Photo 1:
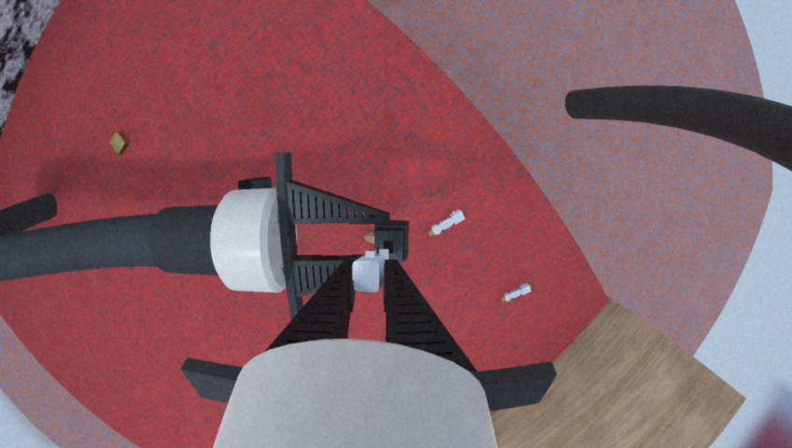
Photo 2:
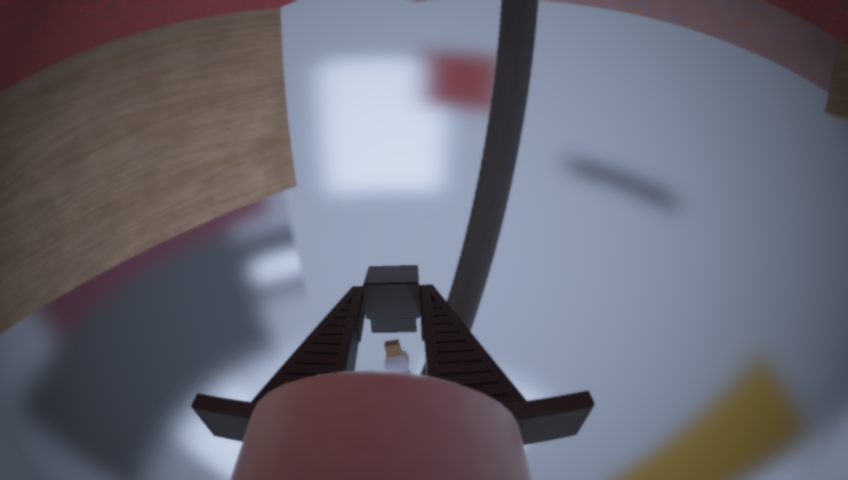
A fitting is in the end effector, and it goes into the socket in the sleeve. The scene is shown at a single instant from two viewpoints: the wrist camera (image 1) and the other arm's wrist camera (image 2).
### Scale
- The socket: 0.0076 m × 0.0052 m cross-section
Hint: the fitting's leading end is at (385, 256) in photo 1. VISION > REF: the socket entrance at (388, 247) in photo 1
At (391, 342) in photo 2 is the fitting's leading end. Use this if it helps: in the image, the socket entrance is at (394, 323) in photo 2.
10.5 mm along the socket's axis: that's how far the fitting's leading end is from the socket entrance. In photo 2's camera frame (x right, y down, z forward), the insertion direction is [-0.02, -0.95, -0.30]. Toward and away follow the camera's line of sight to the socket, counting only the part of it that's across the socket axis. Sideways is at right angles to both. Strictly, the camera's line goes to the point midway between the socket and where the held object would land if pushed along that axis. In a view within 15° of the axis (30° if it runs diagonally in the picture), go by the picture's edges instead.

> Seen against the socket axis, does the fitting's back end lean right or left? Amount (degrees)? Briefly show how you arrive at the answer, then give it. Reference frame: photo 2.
Tip at (391, 342)
10 mm back along its center line: (396, 359)
If it were straight, that would be at (392, 359)
The difference has a component of 3.6 px right
At about 2.11 px/mm, that's 3.6 / 2.11 = 1.7 mm
Its back end leans asin(1.7 / 10) = 10° that way, so its tip points left
So: Right, 10°
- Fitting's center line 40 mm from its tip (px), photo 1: (370, 271)
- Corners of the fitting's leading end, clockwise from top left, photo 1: (381, 250), (389, 250), (389, 262), (381, 262)
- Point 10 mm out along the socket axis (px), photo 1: (385, 252)
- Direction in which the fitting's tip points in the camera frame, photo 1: [0.13, -0.08, 0.99]
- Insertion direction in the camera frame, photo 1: [0.14, -0.24, 0.96]
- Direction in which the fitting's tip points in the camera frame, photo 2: [-0.19, -0.93, -0.31]
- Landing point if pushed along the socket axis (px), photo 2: (389, 323)
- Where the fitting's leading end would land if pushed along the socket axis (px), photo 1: (388, 250)
